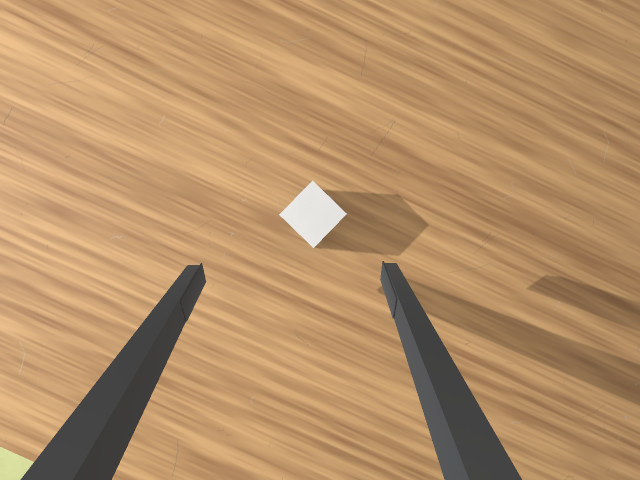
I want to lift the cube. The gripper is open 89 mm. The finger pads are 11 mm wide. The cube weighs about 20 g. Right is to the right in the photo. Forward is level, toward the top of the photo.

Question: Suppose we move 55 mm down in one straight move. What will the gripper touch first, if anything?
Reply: The table

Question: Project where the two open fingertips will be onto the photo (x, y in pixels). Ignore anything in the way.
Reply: [232, 265] and [363, 263]

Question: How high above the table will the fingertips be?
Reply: -3 mm

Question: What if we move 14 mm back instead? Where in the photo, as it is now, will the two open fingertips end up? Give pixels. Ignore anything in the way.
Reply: [204, 300] and [381, 297]

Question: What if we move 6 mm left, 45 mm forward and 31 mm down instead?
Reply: [212, 192] and [359, 192]

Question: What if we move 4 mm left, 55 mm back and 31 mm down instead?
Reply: [214, 360] and [363, 357]

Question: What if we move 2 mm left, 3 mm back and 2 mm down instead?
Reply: [201, 277] and [376, 275]
